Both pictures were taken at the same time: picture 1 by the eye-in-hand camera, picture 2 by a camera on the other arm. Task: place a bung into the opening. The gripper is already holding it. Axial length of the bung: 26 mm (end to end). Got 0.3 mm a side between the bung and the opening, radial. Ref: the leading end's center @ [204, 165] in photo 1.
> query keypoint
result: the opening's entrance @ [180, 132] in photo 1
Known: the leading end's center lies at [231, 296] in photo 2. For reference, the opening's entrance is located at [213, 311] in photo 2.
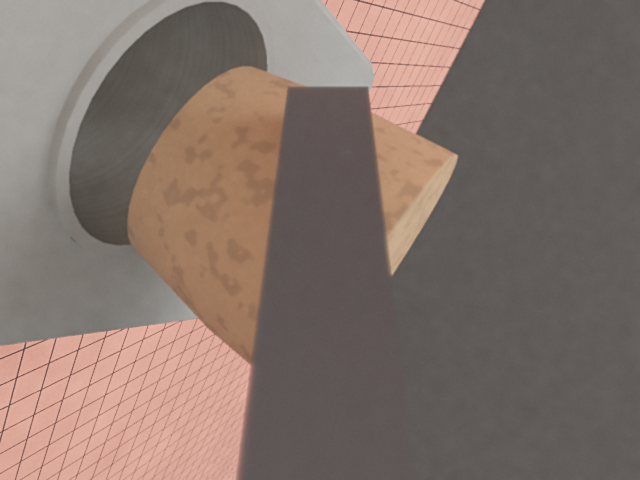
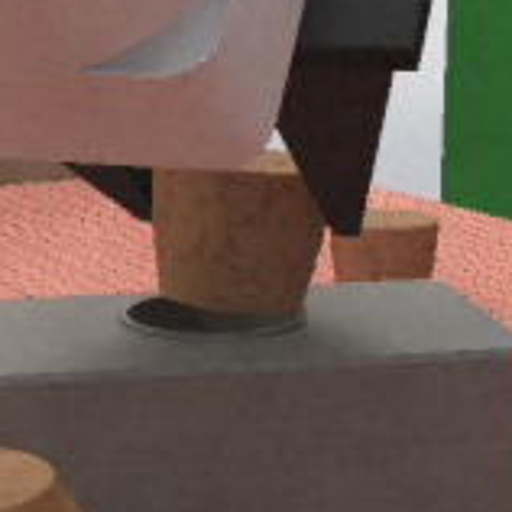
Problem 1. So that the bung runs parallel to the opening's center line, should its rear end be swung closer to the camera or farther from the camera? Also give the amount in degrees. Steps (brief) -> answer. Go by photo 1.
Leading end at [204, 165]
10 mm back along its center line: [268, 207]
If it were straight, that would be at [265, 206]
The difference has a component of 3.5 px farther from the camera
At about 3.22 px/mm, that's 3.5 / 3.22 = 1.1 mm
Its rear end leans asin(1.1 / 10) = 6° that way, so its leading end points closer to the camera
Final answer: closer, 6 degrees

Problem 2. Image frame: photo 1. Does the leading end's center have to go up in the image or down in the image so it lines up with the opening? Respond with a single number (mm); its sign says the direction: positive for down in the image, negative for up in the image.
-1.7

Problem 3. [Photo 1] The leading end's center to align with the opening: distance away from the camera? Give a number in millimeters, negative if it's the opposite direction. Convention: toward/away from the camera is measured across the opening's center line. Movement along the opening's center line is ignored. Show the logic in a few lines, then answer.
Photo 1: leading end at [204, 165], opening at [180, 132]
Photo 2: leading end at [231, 296], opening at [213, 311]
Let g be the gap along the axis, d the offset away from photo 1's camera, and s the offset downward in photo 1
s ≈ 1.7 mm
In photo 1 it looks 4.5 mm out along the axis: 0.84 g + 0.54 d - 0.01 s = 4.5
In photo 2 it looks 3.3 mm across the axis (right is positive): 1.0 d + 0.03 s = 3.3
Solving: g = 3.3 mm, d = 3.2 mm
Final answer: -3.2

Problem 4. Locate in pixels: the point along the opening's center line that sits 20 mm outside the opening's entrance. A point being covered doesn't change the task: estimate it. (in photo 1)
[309, 218]

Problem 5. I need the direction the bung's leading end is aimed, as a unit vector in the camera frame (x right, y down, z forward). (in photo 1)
[-0.82, -0.54, 0.19]

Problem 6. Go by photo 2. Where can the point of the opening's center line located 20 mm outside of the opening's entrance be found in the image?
[212, 206]

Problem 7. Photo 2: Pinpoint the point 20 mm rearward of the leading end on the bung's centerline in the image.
[242, 190]

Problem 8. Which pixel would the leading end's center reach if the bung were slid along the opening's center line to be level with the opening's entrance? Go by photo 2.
[231, 313]

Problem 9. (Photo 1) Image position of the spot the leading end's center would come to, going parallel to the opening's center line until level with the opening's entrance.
[185, 152]

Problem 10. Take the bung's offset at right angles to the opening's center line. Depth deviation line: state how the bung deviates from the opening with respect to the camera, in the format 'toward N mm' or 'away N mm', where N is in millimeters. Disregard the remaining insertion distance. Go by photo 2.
toward 1.5 mm

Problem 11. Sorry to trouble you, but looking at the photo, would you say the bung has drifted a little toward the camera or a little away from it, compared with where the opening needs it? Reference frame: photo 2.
toward

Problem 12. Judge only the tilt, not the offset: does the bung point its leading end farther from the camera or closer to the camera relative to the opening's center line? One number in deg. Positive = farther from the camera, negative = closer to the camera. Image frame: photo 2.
-1
